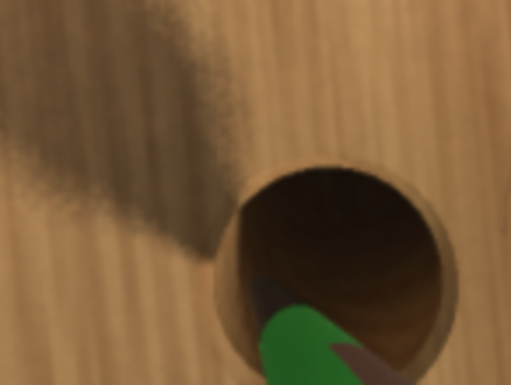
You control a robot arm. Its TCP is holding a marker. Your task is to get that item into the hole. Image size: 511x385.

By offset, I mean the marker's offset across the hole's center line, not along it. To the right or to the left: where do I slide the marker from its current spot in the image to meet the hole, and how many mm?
To the right, 3.7 mm
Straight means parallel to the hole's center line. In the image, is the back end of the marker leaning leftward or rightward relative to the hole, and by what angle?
Rightward, 23°
